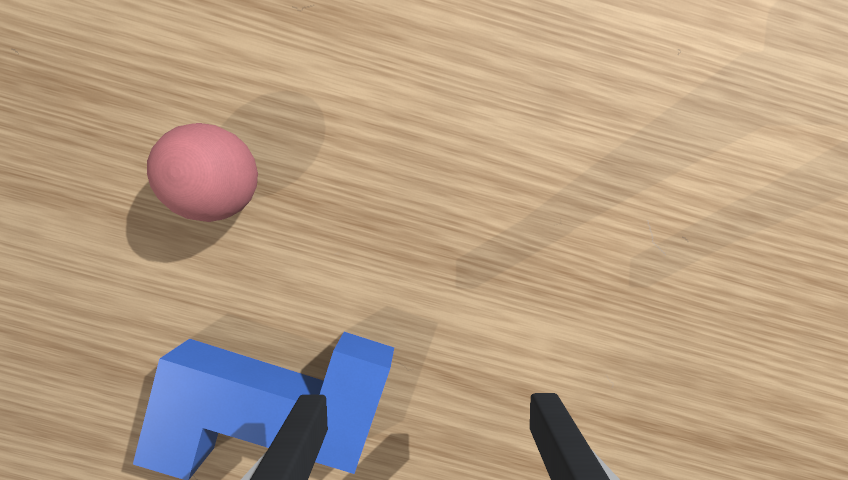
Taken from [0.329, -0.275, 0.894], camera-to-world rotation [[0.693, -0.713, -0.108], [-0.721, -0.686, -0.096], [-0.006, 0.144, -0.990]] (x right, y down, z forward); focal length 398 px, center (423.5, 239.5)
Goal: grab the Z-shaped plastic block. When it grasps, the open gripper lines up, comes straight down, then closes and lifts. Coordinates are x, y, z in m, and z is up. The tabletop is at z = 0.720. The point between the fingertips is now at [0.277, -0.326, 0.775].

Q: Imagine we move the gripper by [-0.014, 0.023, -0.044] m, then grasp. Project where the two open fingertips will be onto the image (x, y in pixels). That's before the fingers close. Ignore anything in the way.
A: [290, 341] and [441, 340]

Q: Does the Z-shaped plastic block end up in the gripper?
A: No.

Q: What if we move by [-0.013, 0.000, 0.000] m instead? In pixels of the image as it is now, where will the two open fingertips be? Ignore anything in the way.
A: [300, 440] and [500, 439]
